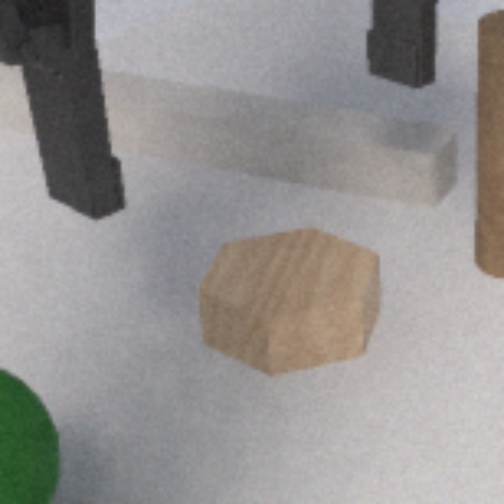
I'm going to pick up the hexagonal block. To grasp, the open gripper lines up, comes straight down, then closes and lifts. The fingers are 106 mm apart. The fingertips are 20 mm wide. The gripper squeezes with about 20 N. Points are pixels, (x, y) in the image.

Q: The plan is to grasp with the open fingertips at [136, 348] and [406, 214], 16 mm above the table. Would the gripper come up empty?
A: No.
